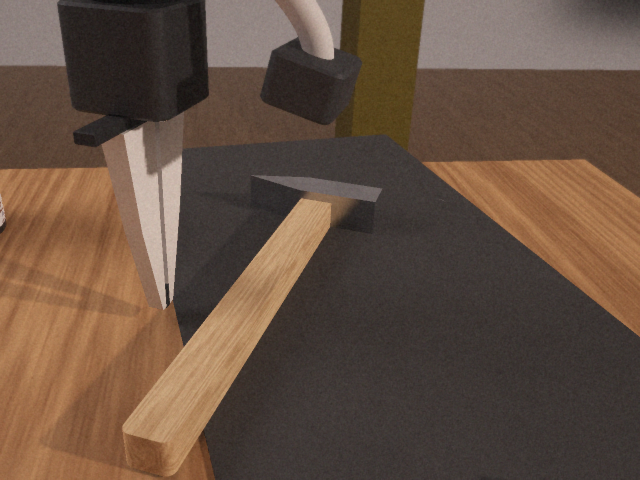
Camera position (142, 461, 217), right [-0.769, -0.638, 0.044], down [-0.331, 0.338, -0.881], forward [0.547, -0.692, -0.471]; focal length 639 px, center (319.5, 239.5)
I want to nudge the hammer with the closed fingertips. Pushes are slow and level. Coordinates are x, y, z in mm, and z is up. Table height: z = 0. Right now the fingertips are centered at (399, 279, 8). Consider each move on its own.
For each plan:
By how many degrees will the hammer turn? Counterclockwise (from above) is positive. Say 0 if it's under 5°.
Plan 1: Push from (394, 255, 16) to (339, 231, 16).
18
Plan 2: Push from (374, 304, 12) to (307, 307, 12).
11
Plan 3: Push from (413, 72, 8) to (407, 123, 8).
0
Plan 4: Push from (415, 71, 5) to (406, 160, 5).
0
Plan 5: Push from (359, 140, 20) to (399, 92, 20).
31
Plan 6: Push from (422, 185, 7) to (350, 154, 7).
50
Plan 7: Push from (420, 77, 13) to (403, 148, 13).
0
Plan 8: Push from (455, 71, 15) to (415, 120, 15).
0
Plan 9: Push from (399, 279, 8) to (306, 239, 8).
26
